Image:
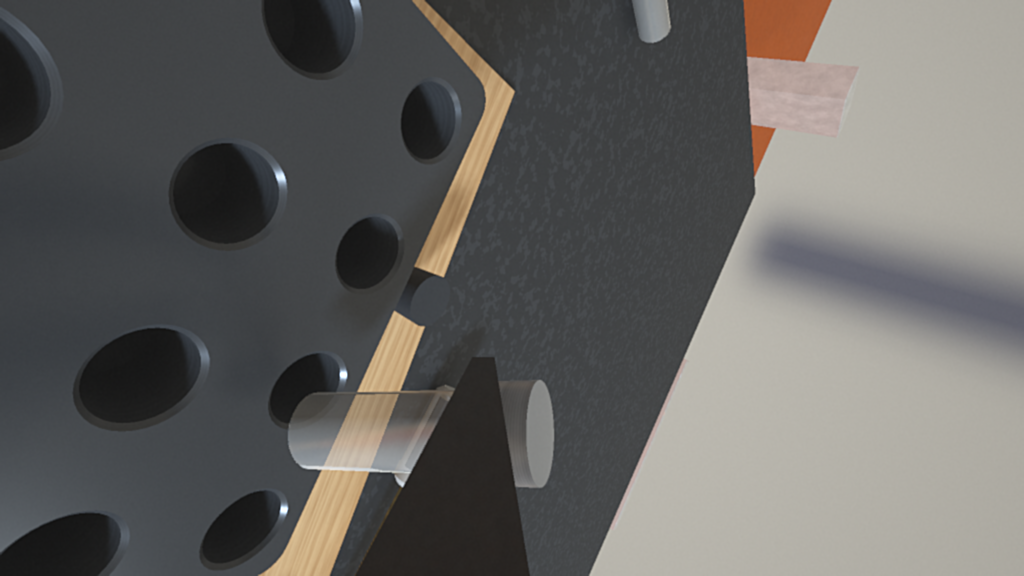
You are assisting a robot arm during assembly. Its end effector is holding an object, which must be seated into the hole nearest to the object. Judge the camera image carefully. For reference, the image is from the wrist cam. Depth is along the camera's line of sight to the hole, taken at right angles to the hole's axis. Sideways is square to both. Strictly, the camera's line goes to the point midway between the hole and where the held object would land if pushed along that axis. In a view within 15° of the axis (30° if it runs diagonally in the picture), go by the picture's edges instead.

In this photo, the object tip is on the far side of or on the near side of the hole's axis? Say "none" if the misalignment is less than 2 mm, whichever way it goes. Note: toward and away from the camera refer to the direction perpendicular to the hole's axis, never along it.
Near side
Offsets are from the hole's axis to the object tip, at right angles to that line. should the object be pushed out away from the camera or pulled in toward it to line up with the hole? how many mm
pushed out away from the camera, 5.2 mm
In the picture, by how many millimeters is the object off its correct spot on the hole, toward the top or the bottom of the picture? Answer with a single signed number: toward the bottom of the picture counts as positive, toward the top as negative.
+7.1 mm
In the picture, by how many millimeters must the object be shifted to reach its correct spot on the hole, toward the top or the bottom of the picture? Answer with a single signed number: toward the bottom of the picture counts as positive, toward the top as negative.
-7.1 mm
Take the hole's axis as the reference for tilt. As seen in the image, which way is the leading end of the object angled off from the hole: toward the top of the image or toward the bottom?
bottom
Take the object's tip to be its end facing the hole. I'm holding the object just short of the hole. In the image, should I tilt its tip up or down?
Up
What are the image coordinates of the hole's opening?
(309, 390)
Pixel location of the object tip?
(312, 429)
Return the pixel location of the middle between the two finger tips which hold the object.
(485, 420)
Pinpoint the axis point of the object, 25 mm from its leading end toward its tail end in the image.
(400, 430)
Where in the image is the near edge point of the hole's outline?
(287, 371)
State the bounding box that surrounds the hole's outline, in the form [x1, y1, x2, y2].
[272, 354, 342, 425]
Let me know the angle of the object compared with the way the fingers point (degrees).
76
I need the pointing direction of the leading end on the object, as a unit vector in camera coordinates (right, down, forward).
[-0.95, 0.08, 0.31]
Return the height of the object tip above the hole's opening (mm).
14.9
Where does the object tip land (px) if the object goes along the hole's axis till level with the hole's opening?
(279, 402)
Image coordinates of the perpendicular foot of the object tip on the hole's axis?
(342, 415)
